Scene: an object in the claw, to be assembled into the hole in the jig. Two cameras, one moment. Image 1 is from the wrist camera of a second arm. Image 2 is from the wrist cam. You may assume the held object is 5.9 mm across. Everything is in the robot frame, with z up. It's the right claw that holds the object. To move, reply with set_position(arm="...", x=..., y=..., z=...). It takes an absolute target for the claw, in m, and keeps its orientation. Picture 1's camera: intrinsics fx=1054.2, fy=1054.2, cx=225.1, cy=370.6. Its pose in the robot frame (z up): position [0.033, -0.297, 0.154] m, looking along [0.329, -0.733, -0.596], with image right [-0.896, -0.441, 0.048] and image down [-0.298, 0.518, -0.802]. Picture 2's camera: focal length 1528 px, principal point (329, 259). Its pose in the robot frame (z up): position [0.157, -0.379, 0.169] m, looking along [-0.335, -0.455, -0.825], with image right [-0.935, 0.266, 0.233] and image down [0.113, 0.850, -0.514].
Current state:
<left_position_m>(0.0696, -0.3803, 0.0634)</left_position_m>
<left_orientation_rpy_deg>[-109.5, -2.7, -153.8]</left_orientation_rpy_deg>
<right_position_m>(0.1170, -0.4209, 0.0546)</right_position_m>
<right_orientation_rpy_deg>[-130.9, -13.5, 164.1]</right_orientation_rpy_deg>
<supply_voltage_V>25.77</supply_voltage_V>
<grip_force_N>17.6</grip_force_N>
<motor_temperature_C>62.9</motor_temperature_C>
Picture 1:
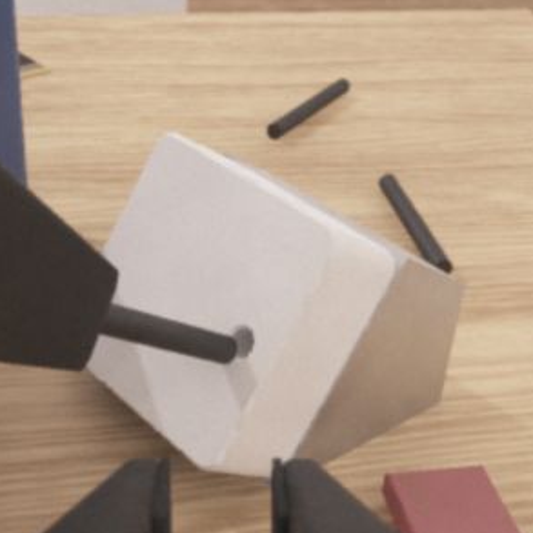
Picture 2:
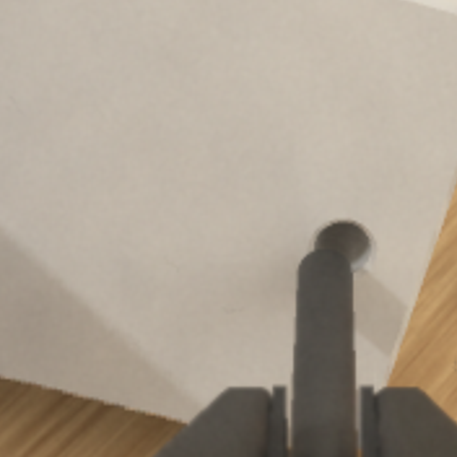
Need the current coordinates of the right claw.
(0.1170, -0.4209, 0.0546)

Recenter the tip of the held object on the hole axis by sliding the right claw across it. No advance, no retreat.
set_position(arm="right", x=0.1153, y=-0.4216, z=0.0567)
